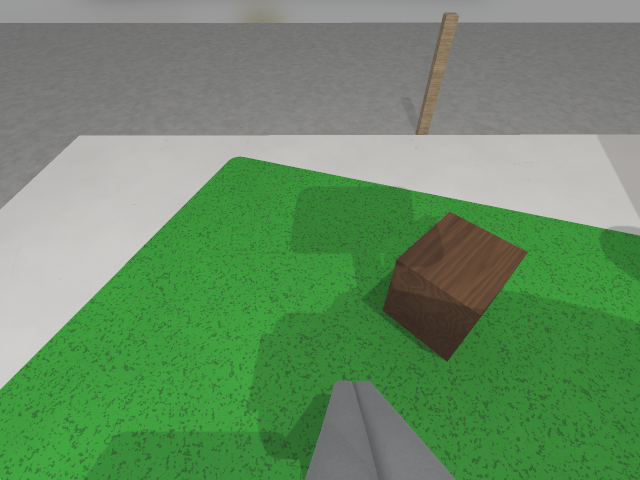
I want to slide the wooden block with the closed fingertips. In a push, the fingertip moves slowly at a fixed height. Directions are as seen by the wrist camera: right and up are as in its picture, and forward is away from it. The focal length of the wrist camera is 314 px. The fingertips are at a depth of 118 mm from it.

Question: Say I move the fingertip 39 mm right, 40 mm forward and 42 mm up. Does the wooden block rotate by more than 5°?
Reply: Yes

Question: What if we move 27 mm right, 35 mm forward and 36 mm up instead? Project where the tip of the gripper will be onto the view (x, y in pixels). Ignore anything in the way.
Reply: (401, 282)

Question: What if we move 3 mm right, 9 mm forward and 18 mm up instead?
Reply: (358, 336)

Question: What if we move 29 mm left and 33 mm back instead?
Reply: (260, 449)

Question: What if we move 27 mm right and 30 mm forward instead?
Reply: (402, 359)

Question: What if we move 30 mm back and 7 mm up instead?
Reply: (364, 415)

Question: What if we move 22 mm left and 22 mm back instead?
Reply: (289, 424)
